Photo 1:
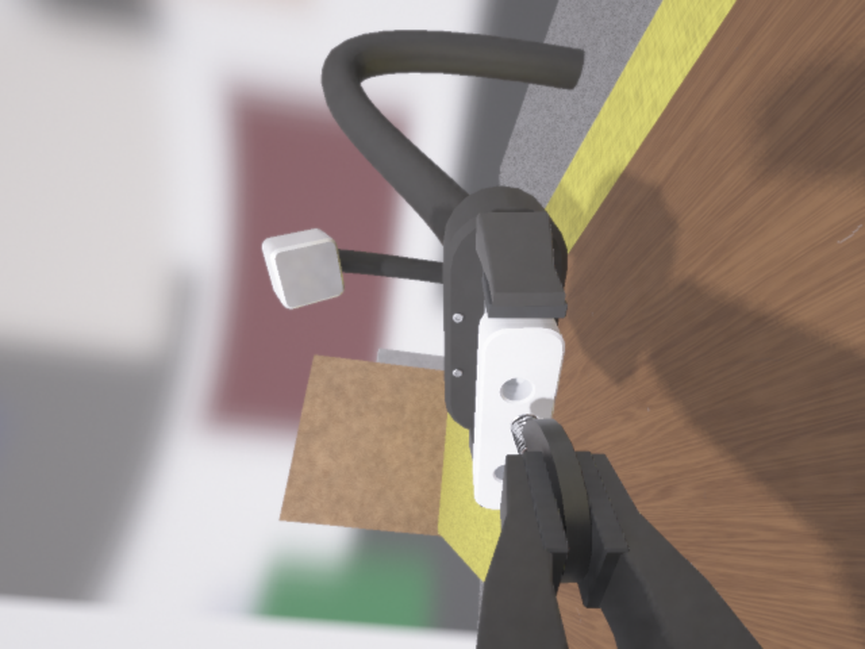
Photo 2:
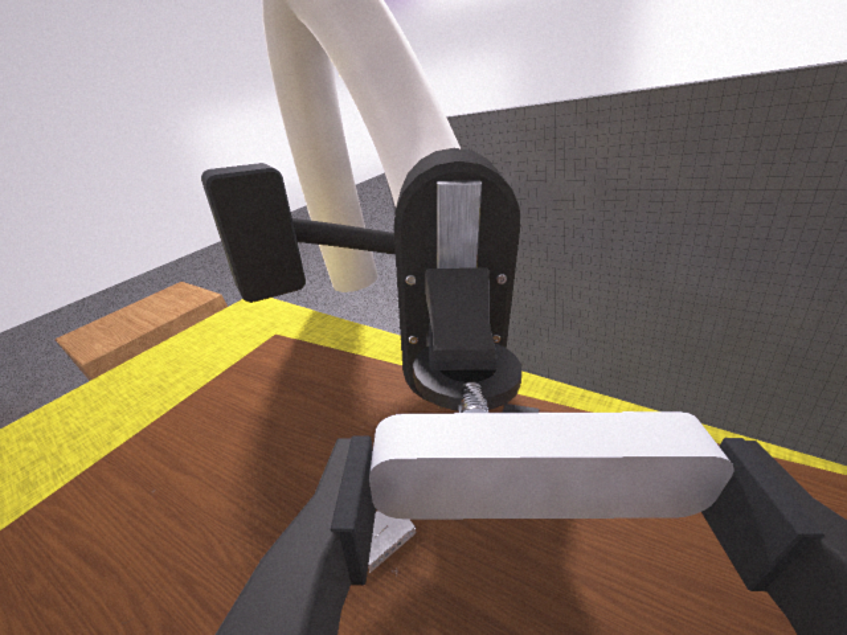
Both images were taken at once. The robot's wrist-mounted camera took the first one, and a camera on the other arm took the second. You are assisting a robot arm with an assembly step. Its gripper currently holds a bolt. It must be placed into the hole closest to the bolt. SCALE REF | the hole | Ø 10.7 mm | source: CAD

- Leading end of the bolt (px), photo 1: [524, 423]
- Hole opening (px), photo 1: [517, 391]
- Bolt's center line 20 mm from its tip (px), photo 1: [541, 472]
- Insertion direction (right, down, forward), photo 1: [0.03, -0.54, 0.84]
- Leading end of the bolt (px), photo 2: [475, 419]
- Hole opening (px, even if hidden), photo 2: [460, 441]
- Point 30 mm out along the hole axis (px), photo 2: [455, 376]
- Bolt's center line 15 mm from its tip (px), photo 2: [470, 391]
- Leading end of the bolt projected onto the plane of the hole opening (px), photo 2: [478, 444]
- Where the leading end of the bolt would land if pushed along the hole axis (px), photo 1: [519, 402]

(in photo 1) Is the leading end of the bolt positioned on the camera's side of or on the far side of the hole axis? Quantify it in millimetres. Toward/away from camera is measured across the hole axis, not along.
5.6 mm to the far side

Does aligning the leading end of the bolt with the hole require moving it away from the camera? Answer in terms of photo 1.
No

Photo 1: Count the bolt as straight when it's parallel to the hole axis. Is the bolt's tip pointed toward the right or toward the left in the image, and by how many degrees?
Toward the left, 5°

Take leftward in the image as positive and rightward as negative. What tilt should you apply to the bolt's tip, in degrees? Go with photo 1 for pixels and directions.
-5°
